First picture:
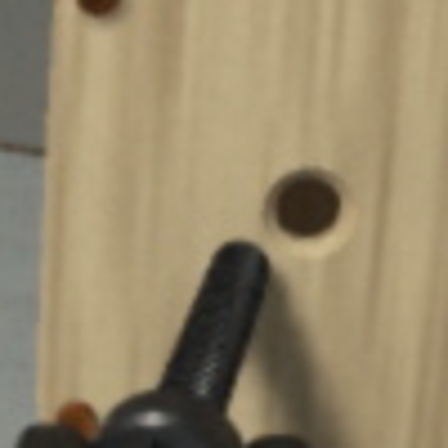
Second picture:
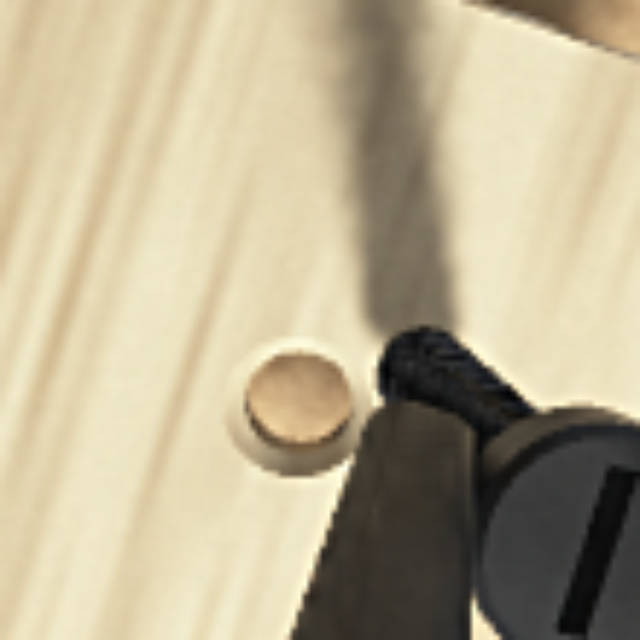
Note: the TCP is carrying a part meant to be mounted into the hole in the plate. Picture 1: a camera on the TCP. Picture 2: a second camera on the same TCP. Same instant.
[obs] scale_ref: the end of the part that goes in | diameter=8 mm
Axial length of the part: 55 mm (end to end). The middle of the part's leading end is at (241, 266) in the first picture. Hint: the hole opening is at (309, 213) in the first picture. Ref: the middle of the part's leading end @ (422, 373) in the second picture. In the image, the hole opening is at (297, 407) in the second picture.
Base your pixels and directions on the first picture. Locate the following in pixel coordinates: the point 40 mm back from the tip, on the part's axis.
(187, 413)
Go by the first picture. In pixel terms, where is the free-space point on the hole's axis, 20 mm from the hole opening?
(320, 252)
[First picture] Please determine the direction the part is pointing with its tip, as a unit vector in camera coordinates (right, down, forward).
[0.15, -0.40, 0.90]
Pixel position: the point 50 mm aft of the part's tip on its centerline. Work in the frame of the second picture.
(575, 529)
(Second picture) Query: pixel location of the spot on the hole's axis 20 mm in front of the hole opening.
(284, 486)
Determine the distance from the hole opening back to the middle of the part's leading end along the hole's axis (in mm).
3.2 mm
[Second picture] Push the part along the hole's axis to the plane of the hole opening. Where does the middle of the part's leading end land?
(422, 362)
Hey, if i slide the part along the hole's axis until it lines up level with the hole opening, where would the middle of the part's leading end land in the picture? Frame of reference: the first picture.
(240, 260)
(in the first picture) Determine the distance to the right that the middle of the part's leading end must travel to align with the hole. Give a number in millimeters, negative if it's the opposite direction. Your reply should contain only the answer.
8.8
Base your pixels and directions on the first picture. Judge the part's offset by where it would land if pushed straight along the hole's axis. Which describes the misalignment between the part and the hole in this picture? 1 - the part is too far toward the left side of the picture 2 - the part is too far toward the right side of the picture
1
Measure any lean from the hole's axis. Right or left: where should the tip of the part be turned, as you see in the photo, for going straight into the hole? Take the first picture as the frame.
left
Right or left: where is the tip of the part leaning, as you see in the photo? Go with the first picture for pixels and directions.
right
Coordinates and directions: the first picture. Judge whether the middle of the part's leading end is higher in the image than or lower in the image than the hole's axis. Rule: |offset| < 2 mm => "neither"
Lower
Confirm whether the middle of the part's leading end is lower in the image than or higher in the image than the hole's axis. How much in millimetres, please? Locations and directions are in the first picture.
Lower, 6.2 mm
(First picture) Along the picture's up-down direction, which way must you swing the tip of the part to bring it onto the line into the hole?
Downward
